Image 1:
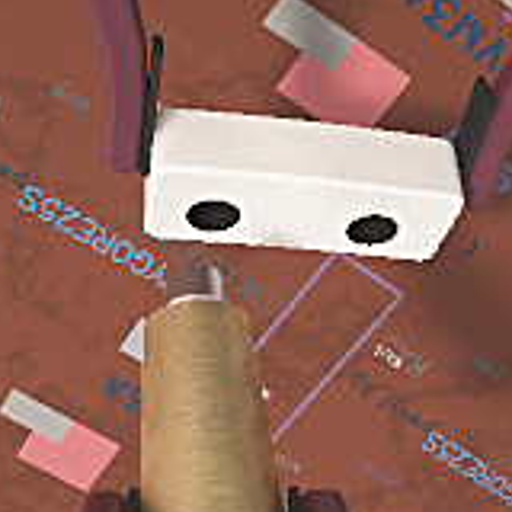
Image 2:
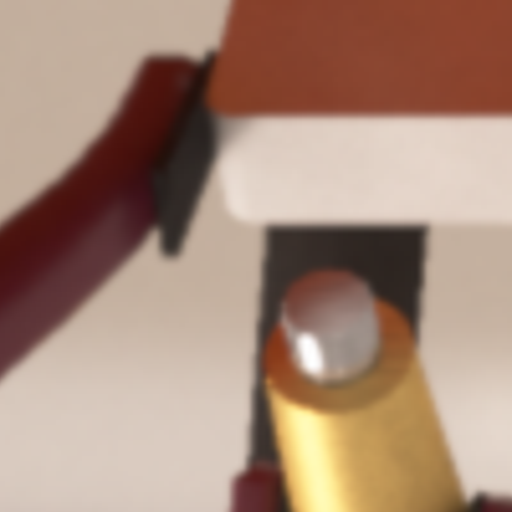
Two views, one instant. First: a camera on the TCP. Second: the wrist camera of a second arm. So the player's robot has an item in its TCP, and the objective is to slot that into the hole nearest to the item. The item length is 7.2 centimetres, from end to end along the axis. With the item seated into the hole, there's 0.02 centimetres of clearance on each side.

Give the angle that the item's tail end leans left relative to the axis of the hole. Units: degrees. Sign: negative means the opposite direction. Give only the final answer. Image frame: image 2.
-4
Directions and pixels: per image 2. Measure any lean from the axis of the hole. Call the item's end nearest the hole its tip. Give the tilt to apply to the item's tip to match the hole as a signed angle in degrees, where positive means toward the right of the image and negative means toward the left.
+4°
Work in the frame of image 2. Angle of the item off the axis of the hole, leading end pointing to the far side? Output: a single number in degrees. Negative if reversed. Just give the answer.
0
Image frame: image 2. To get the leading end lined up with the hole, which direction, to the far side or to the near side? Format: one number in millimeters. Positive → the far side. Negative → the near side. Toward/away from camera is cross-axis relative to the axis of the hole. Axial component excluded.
6.0
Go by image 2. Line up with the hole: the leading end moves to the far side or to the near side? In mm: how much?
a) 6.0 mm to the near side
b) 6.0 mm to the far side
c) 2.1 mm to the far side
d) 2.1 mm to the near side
b
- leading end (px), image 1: (192, 279)
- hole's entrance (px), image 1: (213, 216)
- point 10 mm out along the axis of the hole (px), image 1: (213, 256)
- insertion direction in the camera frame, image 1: [0.00, -0.94, 0.35]
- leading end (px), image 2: (325, 302)
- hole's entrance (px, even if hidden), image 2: (359, 139)
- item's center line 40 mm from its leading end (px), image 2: (373, 484)
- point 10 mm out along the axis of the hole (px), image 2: (365, 201)
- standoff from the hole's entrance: 20.3 mm
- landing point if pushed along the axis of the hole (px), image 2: (308, 181)
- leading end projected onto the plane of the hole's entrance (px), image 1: (192, 193)
